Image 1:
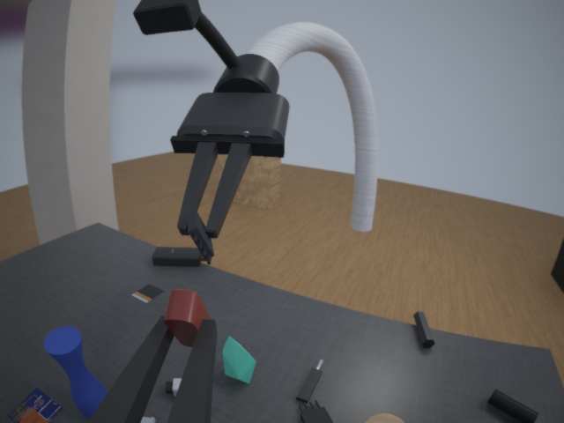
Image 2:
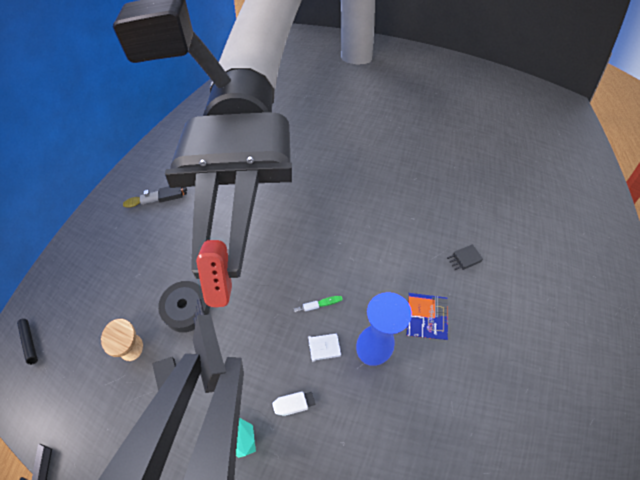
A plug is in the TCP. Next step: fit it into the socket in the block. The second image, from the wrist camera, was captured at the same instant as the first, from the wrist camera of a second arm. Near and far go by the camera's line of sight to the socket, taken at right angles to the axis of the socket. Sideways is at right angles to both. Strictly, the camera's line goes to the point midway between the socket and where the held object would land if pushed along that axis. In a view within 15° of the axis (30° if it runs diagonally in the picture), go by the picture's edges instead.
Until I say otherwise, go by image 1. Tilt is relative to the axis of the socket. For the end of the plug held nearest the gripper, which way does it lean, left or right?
left
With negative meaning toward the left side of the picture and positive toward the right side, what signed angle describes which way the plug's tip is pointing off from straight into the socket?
+9°
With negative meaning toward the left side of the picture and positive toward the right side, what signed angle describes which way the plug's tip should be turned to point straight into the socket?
-9°
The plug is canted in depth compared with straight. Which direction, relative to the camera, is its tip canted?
Toward the camera
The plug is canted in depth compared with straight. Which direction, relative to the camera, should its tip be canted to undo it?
Away from the camera
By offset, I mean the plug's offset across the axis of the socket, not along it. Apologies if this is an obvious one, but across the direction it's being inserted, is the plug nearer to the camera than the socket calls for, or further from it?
nearer
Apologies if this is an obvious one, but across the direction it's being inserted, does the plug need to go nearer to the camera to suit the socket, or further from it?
further
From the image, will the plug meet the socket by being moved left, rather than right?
Yes
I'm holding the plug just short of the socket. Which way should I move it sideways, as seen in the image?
Left.
